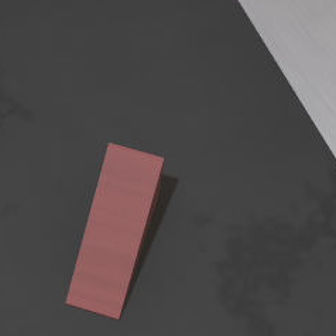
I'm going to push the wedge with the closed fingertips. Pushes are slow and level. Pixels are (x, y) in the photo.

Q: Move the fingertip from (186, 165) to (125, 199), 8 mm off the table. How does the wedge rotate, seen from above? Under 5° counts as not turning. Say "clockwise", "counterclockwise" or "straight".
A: counterclockwise
